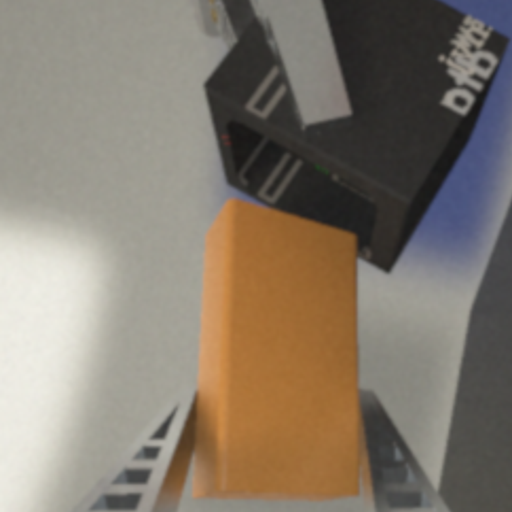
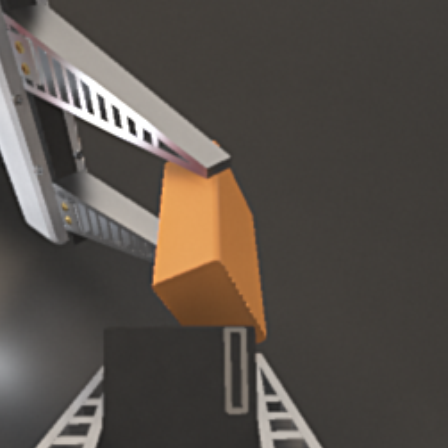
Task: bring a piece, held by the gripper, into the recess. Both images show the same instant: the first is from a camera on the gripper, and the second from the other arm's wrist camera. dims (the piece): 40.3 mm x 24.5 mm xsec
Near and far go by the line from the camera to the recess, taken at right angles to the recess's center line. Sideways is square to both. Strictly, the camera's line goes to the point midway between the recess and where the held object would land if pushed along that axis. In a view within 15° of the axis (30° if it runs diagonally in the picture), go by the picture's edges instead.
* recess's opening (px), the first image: (302, 192)
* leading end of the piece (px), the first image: (281, 236)
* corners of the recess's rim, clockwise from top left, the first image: (223, 112), (379, 199), (367, 258), (238, 185)
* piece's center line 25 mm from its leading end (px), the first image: (280, 314)
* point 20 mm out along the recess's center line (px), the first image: (266, 245)
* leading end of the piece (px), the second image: (213, 314)
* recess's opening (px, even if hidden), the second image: (189, 348)
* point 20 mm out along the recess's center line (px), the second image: (189, 291)
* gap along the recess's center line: 11.6 mm
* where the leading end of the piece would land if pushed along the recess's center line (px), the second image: (213, 348)
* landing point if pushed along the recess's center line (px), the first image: (301, 207)
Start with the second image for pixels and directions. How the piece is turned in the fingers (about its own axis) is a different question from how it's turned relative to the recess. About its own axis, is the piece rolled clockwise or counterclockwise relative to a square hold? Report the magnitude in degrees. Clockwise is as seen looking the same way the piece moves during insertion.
clockwise, 26°
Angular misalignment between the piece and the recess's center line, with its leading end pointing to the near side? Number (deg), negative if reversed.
30
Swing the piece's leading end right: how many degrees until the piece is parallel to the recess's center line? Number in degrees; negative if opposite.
1
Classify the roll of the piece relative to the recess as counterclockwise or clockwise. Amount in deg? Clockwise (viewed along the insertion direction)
clockwise, 26°
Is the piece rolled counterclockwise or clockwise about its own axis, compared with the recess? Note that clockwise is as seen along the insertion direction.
clockwise
